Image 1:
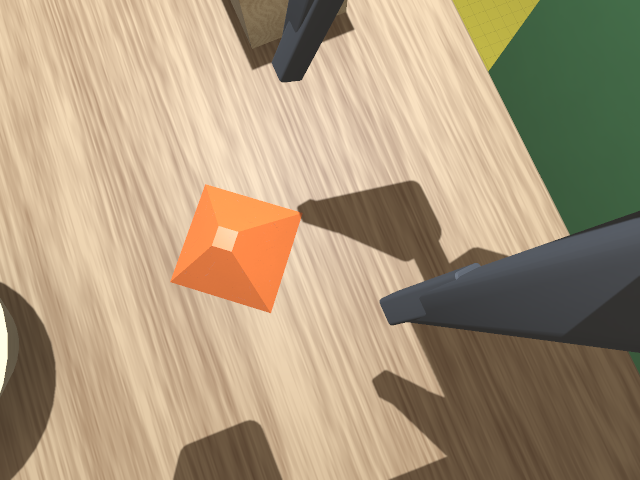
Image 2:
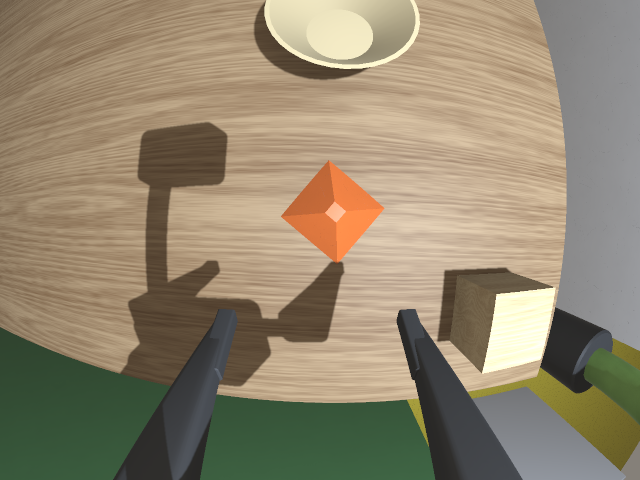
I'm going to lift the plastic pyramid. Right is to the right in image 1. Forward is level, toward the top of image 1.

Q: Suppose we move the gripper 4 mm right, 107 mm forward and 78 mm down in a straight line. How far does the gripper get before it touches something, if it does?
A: About 89 mm
